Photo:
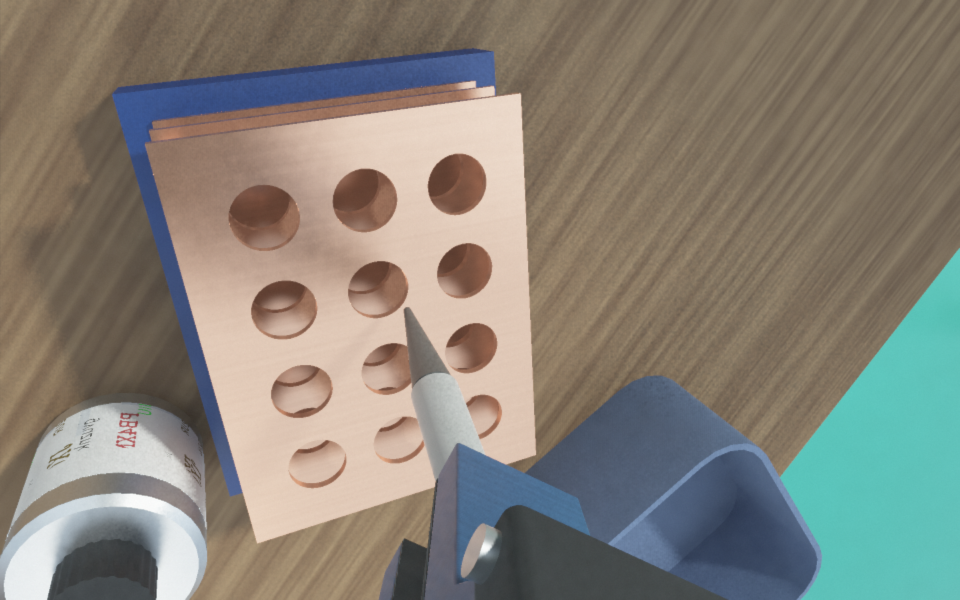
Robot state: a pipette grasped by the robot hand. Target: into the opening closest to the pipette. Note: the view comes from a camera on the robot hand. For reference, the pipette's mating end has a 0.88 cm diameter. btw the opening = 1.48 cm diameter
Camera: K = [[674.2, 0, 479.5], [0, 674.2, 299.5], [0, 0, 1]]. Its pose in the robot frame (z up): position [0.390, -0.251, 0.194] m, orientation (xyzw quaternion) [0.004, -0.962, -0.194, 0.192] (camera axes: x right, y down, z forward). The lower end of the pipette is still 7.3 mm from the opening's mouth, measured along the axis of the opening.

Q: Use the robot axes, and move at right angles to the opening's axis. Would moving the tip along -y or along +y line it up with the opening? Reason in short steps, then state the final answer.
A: Move right ≈ -4.9 mm, along [-1.00, -0.09, 0.00]
Move down in the image ≈ -3.0 mm, along [-0.09, 1.00, 0.00]
y: -4.9 × -0.09 + -3.0 × 1.0 = -2.6 mm
So: -y

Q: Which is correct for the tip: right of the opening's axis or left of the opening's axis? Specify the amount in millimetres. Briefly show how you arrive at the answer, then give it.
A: Tip at (407, 309), opening at (378, 290)
Gap along the axis ≈ 7.3 mm
Pushed straight in, it lands at (398, 298)
Its miss has a component of 19.8 px right
Scale that way ≈ 4.07 px/mm
Offset = 19.8 / 4.07 = 4.9 mm
So: 4.9 mm right

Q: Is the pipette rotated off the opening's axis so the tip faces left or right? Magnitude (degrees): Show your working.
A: Tip at (407, 309)
30 mm back along its center line: (434, 391)
If it were straight, that would be at (449, 368)
The difference has a component of 14.1 px left
At about 4.88 px/mm, that's 14.1 / 4.88 = 2.9 mm
Its rear end leans asin(2.9 / 30) = 6° that way, so its tip points right
So: 6 deg right

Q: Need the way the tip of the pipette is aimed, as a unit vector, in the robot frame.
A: [-0.08, -0.17, -0.98]

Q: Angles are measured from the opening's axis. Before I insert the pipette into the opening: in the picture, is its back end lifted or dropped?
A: Dropped

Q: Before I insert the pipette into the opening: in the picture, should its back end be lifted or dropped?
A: Lifted

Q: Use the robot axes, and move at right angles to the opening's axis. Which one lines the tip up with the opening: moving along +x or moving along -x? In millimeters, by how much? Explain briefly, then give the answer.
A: Move right ≈ -4.9 mm, along [-1.00, -0.09, 0.00]
Move down in the image ≈ -3.0 mm, along [-0.09, 1.00, 0.00]
x: -4.9 × -1.0 + -3.0 × -0.09 = 5.2 mm
So: 5.2 mm +x

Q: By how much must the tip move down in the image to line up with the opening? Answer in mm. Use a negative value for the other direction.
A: -3.0

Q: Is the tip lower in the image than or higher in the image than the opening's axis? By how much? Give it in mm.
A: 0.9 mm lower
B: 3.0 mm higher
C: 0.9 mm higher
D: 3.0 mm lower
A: D

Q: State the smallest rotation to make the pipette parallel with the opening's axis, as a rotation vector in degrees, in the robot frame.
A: [10, -5, 0]
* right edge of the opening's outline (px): (408, 285)
